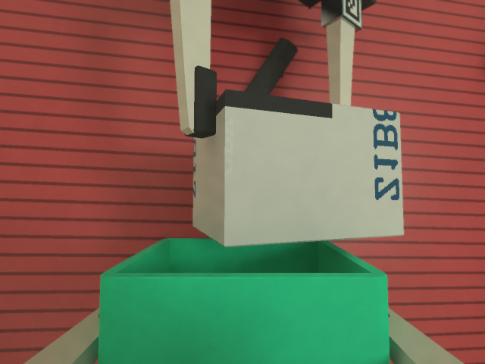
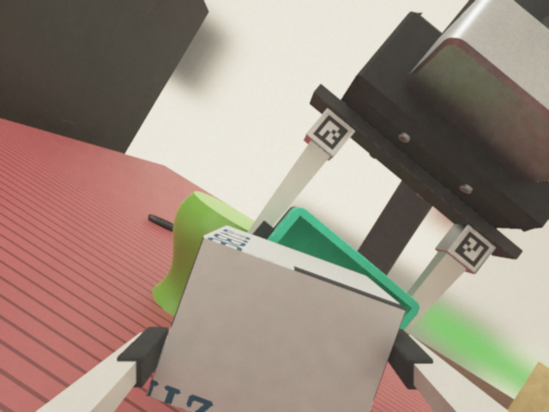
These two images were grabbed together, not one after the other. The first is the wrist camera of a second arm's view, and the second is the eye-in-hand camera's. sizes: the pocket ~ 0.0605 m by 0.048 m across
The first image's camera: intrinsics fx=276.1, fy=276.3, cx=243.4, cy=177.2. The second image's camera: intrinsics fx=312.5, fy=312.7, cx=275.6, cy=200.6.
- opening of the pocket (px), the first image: (243, 251)
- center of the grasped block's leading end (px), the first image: (285, 230)
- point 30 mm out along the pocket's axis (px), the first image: (243, 159)
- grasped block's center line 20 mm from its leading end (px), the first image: (285, 175)
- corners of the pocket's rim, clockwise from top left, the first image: (115, 272), (170, 239), (317, 239), (371, 272)
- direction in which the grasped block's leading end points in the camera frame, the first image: [0.00, 1.00, -0.06]
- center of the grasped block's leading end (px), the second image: (276, 305)
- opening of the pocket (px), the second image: (319, 306)
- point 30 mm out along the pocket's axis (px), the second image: (332, 336)
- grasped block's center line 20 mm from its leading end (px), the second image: (276, 324)
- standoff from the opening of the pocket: 5.4 mm
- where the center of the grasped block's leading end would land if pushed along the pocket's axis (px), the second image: (276, 301)
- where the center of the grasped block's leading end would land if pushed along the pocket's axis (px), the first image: (285, 245)
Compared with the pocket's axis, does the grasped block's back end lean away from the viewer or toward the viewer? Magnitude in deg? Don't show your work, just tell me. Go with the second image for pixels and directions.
away, 0.1°
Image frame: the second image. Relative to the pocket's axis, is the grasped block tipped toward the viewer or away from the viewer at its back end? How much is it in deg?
away, 0.1°
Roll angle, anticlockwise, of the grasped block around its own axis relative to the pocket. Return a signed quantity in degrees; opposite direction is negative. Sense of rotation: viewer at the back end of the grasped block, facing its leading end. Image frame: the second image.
19.8
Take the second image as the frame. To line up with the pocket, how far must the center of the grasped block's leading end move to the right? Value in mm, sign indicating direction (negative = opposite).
17.1
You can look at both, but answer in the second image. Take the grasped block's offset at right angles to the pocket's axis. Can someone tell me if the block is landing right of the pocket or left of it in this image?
It's landing left of it.
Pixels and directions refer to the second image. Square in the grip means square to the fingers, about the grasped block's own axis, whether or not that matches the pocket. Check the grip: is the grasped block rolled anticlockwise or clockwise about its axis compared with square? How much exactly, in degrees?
clockwise, 19.5°
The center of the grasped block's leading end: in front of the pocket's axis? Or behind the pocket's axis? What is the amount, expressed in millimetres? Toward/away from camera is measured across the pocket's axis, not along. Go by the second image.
in front, 5.7 mm
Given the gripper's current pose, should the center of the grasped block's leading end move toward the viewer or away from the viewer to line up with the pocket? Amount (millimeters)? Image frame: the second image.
away, 5.7 mm
